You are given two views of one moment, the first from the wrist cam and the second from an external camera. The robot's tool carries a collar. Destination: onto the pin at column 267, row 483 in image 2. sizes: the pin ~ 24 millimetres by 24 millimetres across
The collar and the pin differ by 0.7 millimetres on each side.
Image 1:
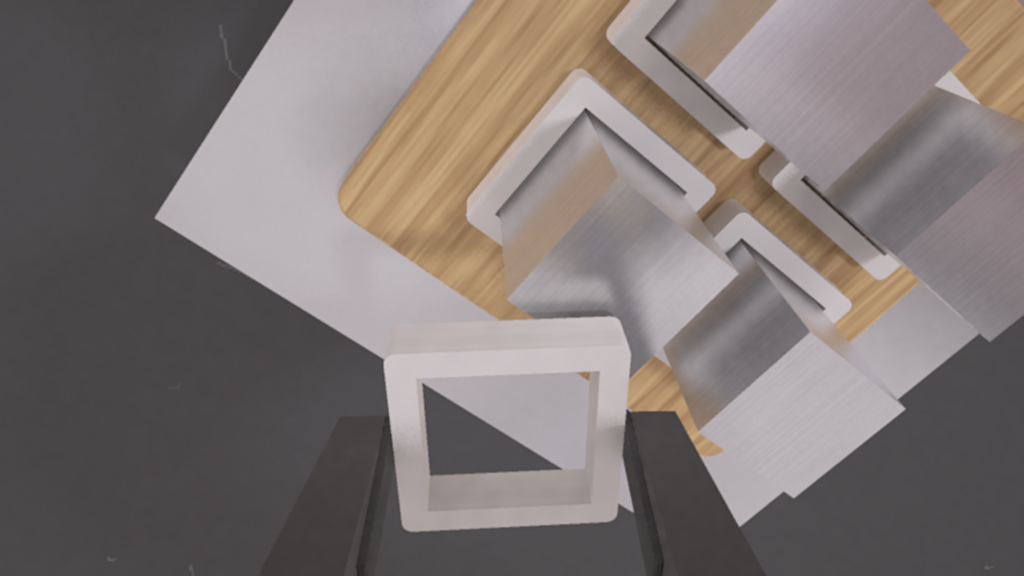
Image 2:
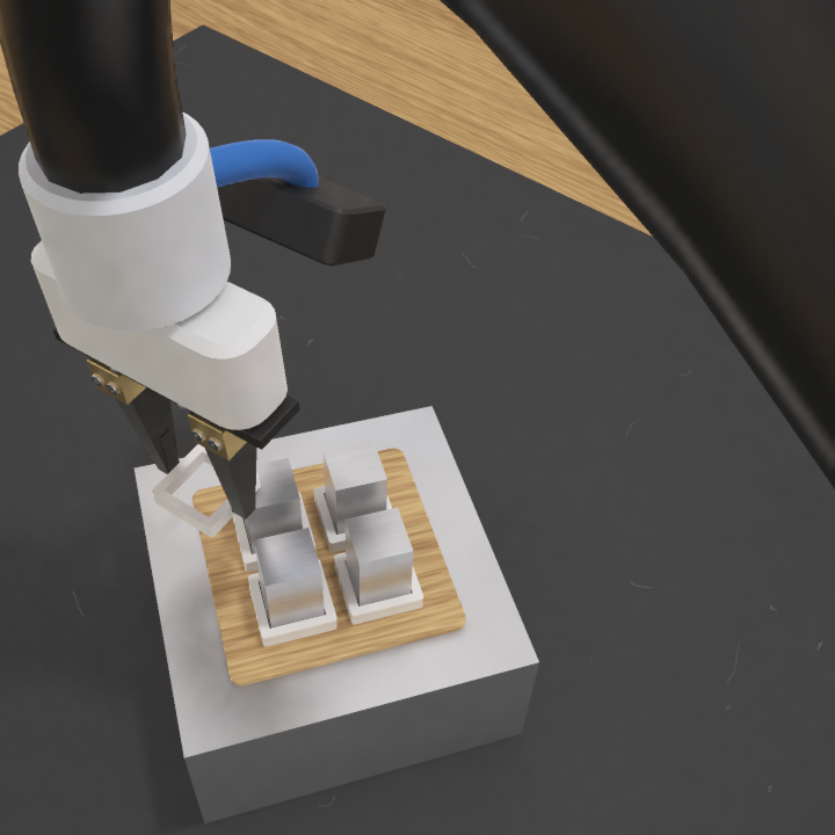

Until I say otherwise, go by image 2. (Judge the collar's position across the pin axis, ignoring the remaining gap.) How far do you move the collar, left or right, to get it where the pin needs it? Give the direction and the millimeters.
26.6 mm right
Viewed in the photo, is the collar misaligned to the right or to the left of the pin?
Left
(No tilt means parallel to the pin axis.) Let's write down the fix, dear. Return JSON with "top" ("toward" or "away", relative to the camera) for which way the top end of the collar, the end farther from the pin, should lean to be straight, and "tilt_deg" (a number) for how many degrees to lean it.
{"top": "away", "tilt_deg": 2}
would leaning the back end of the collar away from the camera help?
yes
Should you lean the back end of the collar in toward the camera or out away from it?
away
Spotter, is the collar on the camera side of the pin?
Yes
